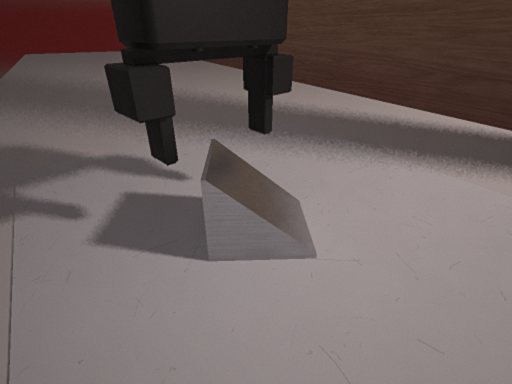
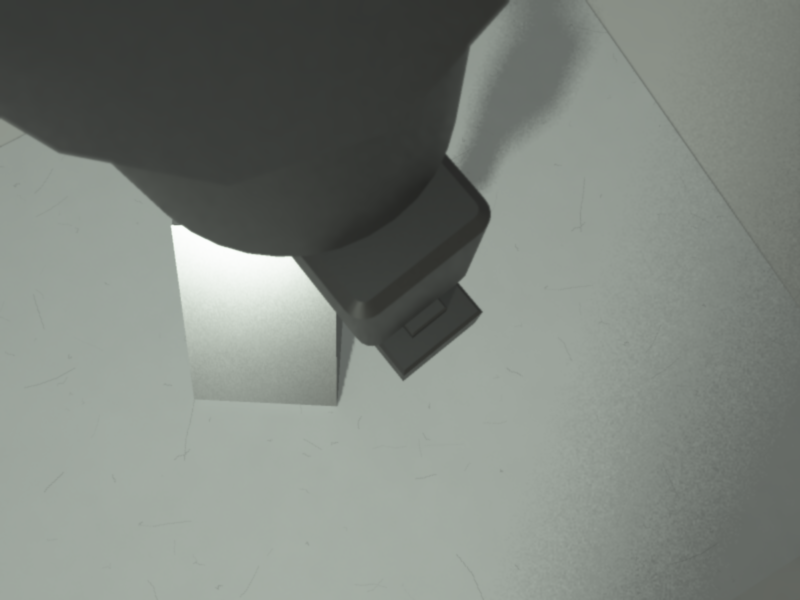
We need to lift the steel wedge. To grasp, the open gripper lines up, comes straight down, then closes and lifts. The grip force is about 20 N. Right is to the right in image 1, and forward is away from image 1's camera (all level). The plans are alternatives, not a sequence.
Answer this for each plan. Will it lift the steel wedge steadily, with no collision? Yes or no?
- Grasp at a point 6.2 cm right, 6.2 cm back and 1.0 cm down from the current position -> No
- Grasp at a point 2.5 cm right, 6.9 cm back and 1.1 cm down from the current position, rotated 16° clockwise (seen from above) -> No
